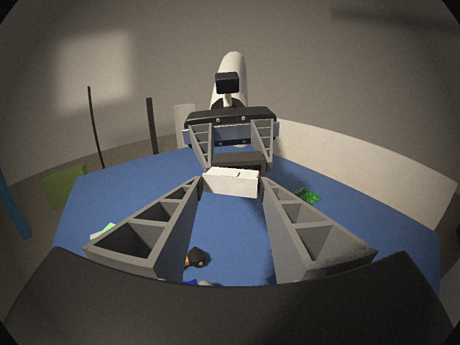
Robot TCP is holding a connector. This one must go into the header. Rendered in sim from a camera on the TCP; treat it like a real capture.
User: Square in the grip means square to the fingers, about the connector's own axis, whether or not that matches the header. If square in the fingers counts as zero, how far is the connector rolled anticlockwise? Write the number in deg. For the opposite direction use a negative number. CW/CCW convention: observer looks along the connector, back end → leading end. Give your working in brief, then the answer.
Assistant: Across its leading end, its midline runs from (211, 174) to (259, 179)
Square in the fingers, that would run from (211, 173) to (259, 180)
So it's rolled about 2° anticlockwise
Final answer: 2

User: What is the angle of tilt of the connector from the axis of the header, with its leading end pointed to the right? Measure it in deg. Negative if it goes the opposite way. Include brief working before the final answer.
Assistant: Leading end at (234, 176)
10 mm back along its center line: (231, 182)
If it were straight, that would be at (234, 182)
The difference has a component of 3.6 px to the left
At about 1.35 px/mm, that's 3.6 / 1.35 = 2.7 mm
Its back end leans asin(2.7 / 10) = 16° that way, so its leading end points to the right
Final answer: 16

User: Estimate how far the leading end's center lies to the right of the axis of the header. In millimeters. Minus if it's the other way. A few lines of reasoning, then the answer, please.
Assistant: Leading end at (234, 176), header at (239, 173)
Gap along the axis ≈ 13.8 mm
Pushed straight in, it lands at (234, 170)
Its miss has a component of 4.7 px to the left
Scale that way ≈ 1.15 px/mm
Offset = 4.7 / 1.15 = 4.1 mm
Final answer: -4.1

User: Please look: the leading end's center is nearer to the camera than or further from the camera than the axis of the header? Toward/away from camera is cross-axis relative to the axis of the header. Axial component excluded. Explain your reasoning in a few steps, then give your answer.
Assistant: Leading end at (234, 176), header at (239, 173)
Gap along the axis ≈ 13.8 mm
Pushed straight in, it lands at (234, 170)
Its miss has a component of 3.7 px nearer to the camera
Scale that way ≈ 1.05 px/mm
Offset = 3.7 / 1.05 = 3.5 mm
Final answer: nearer

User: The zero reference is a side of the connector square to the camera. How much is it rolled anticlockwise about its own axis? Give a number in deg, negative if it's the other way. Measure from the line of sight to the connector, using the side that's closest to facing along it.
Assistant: 29
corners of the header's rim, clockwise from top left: (216, 166), (261, 164), (261, 179), (217, 182)
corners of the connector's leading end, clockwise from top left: (211, 166), (259, 170), (258, 187), (212, 182)
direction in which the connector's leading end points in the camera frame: [0.28, -0.39, 0.88]
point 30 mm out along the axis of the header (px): (241, 190)
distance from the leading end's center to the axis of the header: 5.4 mm
